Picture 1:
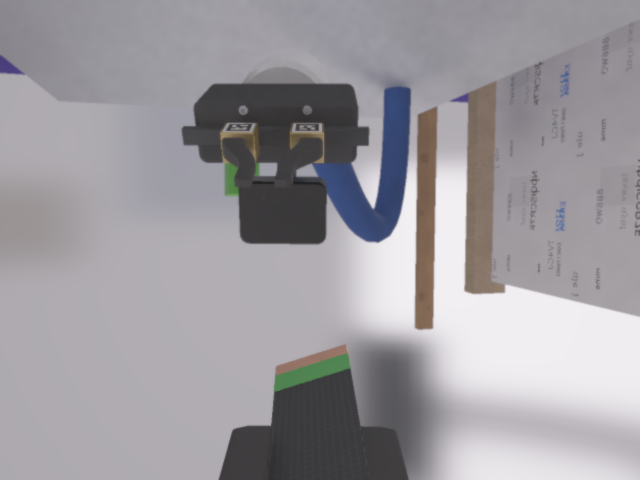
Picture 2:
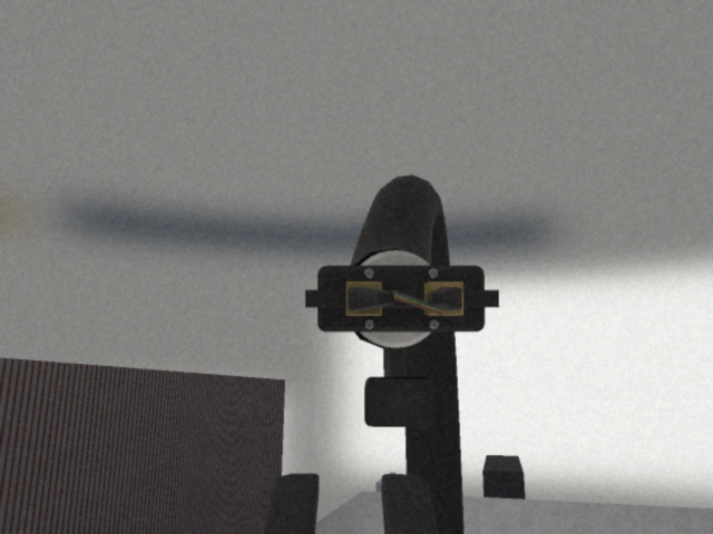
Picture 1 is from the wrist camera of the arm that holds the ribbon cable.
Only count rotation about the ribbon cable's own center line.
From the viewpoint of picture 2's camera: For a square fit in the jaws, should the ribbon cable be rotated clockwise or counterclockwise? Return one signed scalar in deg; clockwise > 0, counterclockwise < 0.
-19
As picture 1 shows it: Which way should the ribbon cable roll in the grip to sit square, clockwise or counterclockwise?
clockwise
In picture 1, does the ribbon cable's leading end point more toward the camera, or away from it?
away
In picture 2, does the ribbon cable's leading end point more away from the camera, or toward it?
toward
